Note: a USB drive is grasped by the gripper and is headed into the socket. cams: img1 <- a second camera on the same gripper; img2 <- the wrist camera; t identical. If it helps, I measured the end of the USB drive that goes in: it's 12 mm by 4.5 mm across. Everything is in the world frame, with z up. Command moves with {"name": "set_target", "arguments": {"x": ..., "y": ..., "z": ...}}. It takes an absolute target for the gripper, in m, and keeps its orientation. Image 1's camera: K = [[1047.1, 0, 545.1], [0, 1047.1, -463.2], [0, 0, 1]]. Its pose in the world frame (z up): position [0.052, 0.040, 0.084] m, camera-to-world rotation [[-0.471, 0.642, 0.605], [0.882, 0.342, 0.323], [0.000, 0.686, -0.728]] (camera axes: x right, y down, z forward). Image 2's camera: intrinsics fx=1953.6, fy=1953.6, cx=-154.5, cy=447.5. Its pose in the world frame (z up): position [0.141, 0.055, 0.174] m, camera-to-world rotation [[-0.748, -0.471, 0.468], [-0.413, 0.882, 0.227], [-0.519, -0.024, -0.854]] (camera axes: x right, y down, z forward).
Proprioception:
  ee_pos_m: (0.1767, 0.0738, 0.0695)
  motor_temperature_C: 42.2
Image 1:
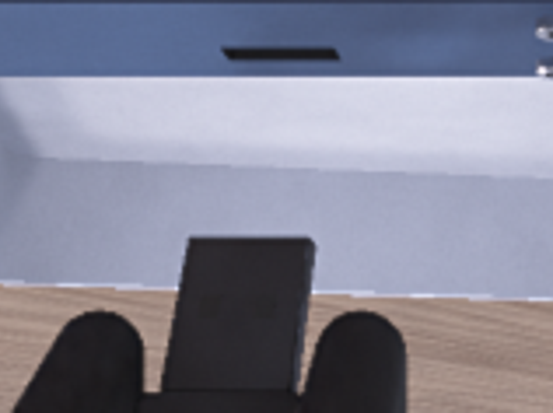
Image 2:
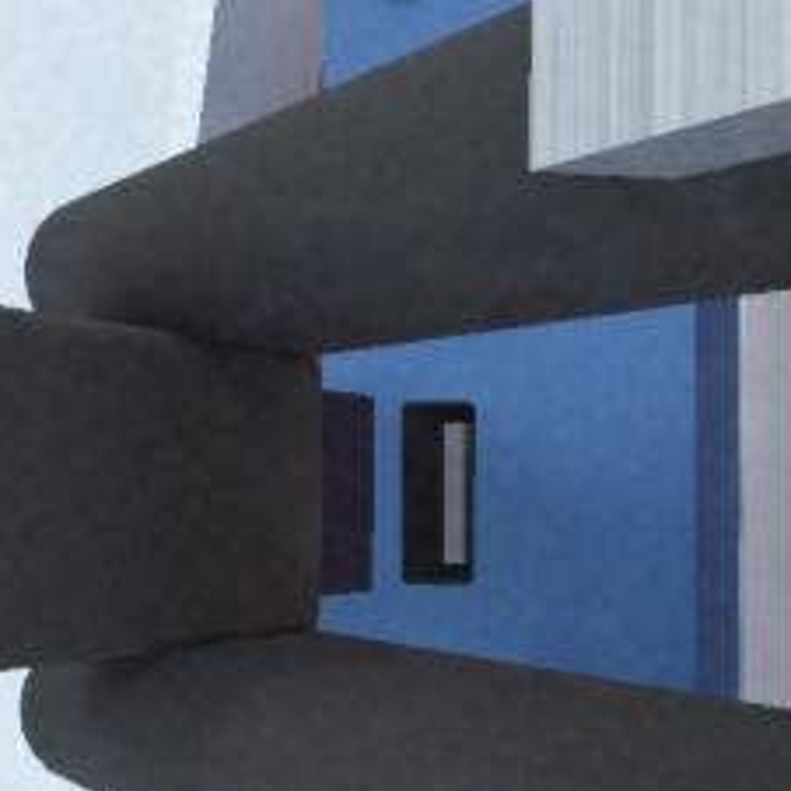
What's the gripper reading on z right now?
0.0695
